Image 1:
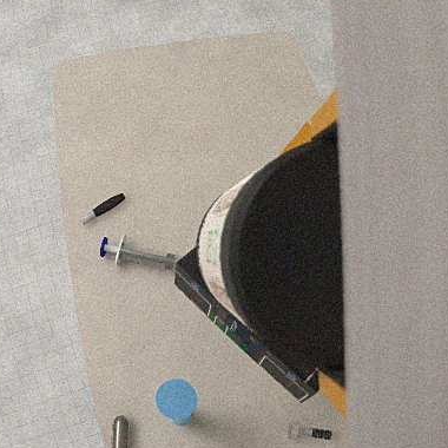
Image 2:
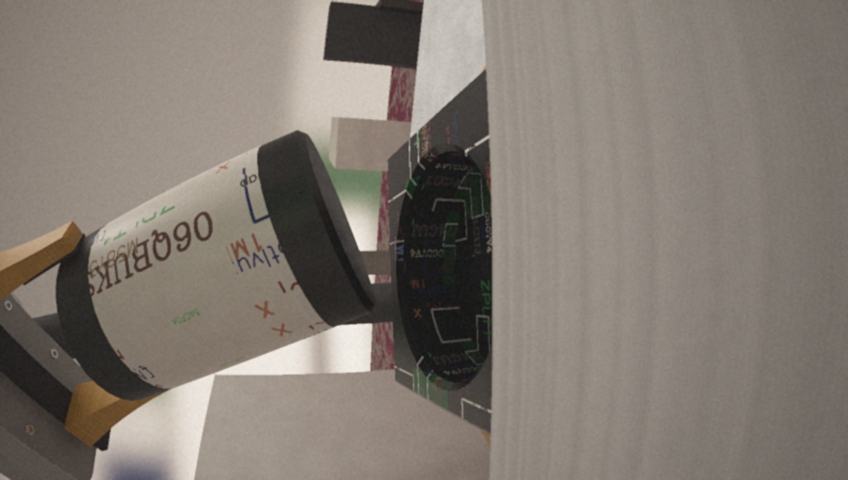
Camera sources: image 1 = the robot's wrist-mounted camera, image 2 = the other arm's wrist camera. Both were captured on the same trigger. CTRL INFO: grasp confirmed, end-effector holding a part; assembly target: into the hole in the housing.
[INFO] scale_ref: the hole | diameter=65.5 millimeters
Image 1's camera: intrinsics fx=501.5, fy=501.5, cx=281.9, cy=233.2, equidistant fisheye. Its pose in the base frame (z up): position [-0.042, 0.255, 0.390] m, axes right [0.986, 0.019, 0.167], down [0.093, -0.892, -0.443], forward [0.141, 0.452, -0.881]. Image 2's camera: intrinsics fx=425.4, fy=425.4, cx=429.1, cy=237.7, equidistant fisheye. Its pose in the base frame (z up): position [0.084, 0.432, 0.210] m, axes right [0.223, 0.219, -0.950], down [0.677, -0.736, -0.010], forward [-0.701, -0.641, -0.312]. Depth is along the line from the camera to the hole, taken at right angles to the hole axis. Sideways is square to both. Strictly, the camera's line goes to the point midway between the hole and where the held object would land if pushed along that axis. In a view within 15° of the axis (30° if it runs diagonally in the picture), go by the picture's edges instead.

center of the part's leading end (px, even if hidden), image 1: x=265, y=249
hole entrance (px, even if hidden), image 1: x=307, y=269
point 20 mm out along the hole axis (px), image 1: x=319, y=251
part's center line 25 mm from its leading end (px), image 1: x=280, y=250
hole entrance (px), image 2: x=435, y=267
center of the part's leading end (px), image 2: x=341, y=218
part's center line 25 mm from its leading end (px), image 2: x=269, y=248
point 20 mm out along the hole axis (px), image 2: x=366, y=268
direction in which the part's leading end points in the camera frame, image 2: [0.92, -0.38, 0.10]
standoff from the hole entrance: 22.8 mm
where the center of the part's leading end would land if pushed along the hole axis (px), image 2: x=409, y=220
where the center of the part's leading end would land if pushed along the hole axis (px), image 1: x=256, y=271

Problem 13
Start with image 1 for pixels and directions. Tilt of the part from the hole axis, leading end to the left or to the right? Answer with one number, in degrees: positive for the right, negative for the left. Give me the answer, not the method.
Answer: -15

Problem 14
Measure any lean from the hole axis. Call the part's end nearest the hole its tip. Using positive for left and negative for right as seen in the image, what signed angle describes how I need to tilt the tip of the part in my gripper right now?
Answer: -15°

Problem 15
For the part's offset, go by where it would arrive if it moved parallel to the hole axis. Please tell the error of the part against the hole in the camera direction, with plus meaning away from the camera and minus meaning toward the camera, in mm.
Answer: -14.2 mm

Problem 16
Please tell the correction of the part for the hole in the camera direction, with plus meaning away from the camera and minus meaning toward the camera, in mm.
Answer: +14.2 mm

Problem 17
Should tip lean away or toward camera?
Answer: toward

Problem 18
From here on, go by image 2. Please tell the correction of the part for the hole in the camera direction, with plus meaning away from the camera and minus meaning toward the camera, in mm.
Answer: -21.0 mm

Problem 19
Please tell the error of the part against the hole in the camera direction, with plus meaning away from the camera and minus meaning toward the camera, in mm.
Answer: +21.0 mm
